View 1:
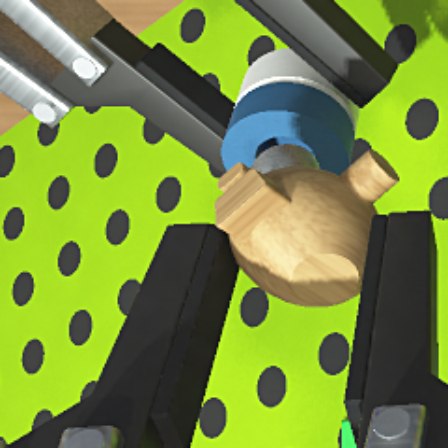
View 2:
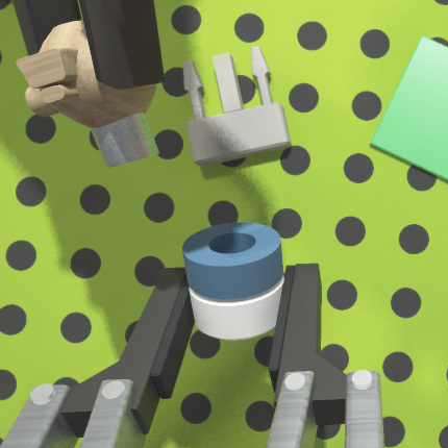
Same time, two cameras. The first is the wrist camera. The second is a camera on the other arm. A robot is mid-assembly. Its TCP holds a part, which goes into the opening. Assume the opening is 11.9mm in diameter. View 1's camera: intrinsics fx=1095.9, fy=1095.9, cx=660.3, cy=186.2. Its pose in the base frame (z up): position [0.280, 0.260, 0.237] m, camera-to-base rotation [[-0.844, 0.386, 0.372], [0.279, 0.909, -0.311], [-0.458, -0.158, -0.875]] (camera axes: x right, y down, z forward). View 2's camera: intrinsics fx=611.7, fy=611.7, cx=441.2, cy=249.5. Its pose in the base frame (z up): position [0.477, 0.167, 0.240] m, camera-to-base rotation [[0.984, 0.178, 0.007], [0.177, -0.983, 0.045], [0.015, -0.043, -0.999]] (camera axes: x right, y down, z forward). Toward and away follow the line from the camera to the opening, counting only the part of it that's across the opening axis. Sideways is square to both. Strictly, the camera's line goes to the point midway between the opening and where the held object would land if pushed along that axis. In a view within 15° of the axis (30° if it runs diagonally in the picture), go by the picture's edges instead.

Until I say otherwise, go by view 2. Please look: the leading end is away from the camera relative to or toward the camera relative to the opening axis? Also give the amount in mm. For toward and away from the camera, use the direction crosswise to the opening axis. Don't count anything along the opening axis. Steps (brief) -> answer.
View 2: leading end at [133, 161], opening at [232, 242]
View 1: leading end at [283, 170], opening at [286, 159]
Let g be the gap along the axis, d the offset away from view 2's camera, and s the offset to the right in view 2
s ≈ -19.1 mm
In view 2 it looks 21.1 mm out along the axis: 0.89 g + 0.46 d + 0.03 s = 21.1
In view 1 it looks 0.0 mm across the axis (right is positive): 0.99 d - 0.11 s = 0.0
Solving: g = 25.4 mm, d = -2.1 mm
=> Toward, 2.1 mm

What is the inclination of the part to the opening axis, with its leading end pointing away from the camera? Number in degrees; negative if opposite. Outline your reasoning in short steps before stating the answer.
If it were straight, the part would be seen about 71° from end-on
It's seen about 90° from end-on
Its rear end leans 90 - 71 = 19° away from the camera, so its leading end points toward the camera
=> -19

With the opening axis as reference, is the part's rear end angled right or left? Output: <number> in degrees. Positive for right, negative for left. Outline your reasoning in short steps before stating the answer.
Leading end at [133, 161]
30 mm back along its center line: [79, 26]
If it were straight, that would be at [105, 22]
The difference has a component of 30.9 px left
At about 5.37 px/mm, that's 30.9 / 5.37 = 5.8 mm
Its rear end leans asin(5.8 / 30) = 11° that way, so its leading end points right
=> -11
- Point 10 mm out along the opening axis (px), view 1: [277, 192]
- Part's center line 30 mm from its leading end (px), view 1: [325, 278]
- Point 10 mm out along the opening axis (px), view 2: [228, 208]
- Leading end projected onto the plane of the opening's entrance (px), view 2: [153, 258]
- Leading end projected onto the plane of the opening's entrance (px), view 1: [305, 85]
